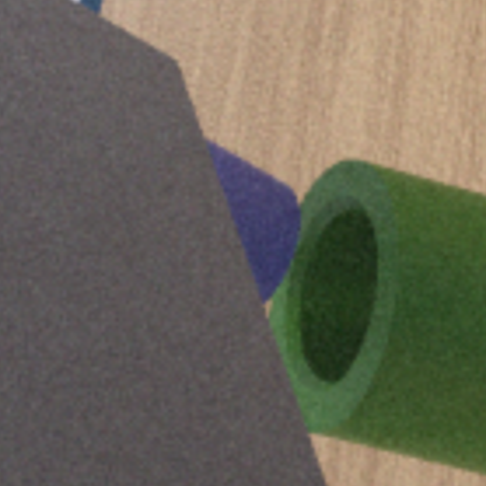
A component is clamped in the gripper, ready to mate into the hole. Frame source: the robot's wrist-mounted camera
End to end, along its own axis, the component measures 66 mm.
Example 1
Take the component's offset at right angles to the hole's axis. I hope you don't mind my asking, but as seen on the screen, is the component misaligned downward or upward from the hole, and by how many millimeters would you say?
Upward, 1.9 mm

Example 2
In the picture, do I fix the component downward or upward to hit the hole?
Fix it downward in the picture.

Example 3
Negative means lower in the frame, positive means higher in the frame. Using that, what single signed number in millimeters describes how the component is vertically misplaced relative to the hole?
+1.9 mm

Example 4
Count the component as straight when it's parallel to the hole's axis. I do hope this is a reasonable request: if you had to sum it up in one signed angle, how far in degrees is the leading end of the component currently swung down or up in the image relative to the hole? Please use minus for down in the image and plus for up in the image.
-13°

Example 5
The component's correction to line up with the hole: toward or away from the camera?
Toward

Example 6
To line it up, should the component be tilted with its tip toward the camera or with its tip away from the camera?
Tilt it 8° with its tip toward the camera.
